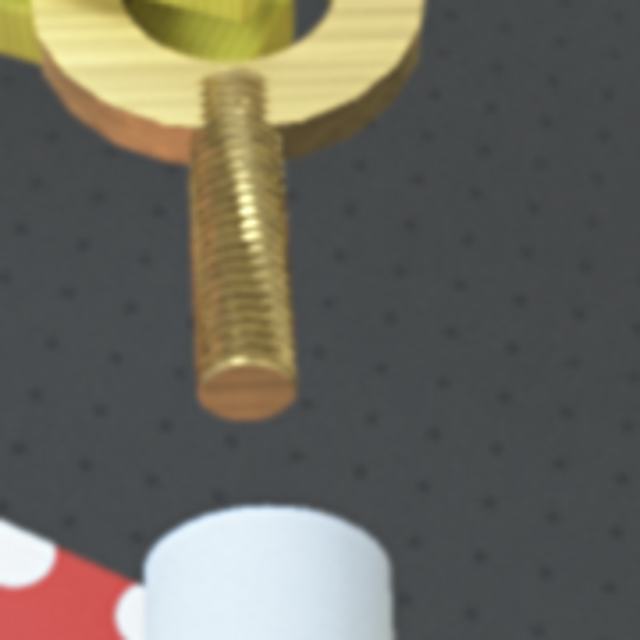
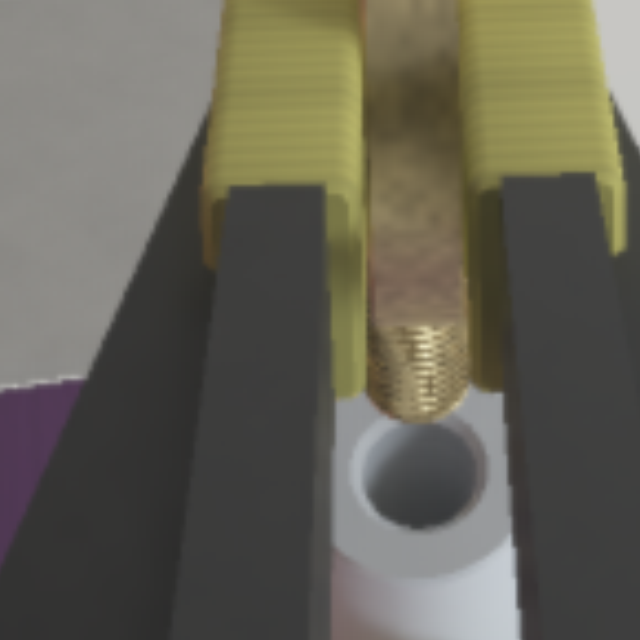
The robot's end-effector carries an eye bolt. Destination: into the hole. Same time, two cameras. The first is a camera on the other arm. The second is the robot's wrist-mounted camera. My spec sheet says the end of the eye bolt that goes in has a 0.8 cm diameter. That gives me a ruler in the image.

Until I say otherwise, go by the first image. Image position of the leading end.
(247, 392)
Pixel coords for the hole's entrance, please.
(267, 571)
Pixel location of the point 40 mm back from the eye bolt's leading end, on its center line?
(229, 30)
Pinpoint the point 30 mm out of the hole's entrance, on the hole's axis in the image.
(264, 257)
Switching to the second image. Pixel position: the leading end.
(416, 374)
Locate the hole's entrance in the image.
(419, 469)
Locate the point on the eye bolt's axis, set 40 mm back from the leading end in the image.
(408, 39)
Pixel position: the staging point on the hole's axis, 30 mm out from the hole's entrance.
(415, 249)
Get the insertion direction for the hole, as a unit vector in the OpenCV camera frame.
[-0.02, 0.70, 0.71]
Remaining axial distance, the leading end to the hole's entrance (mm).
16.3 mm
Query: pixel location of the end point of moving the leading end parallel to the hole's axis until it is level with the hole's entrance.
(419, 486)
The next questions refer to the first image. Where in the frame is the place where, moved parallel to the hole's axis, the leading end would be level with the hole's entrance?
(248, 571)
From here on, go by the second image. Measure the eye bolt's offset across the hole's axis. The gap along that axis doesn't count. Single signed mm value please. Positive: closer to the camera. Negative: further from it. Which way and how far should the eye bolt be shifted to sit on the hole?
-1.4
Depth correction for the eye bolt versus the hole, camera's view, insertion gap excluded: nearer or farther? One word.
farther
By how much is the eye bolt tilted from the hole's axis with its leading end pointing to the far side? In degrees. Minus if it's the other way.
2
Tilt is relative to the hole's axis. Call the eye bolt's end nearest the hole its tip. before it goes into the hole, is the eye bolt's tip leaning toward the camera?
no
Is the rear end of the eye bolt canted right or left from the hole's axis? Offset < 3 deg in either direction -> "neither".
neither
